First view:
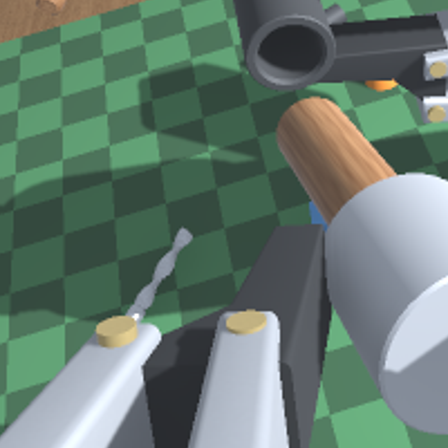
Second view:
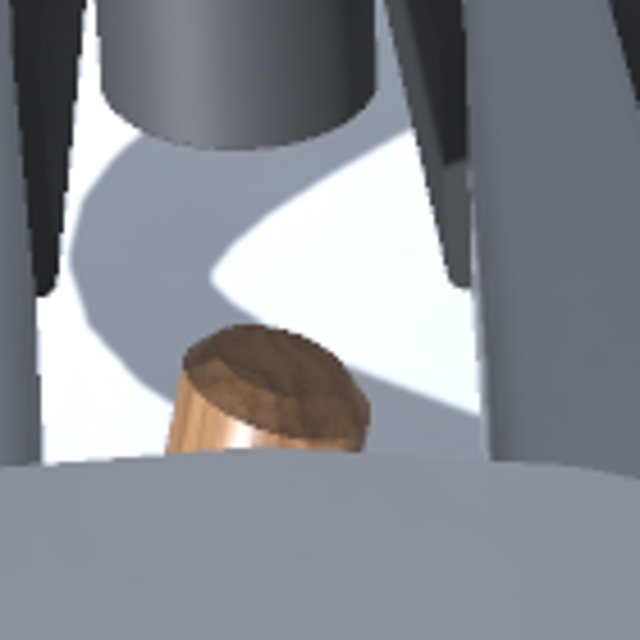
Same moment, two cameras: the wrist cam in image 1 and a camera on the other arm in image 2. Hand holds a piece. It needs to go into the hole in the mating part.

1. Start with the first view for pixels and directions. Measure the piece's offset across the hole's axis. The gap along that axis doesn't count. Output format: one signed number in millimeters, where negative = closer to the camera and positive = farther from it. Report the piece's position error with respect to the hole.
2
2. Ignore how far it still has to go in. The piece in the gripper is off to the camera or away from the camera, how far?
Away from the camera, 2 mm.
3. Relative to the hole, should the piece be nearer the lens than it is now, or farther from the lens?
Nearer
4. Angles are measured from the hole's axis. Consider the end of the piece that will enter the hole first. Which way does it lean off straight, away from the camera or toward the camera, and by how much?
Away from the camera, 13.6°
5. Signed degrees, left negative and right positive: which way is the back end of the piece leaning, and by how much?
+10.2°
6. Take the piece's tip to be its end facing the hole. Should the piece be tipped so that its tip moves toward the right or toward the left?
Its tip should move toward the right.
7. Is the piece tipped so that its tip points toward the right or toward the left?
Its tip points toward the left.
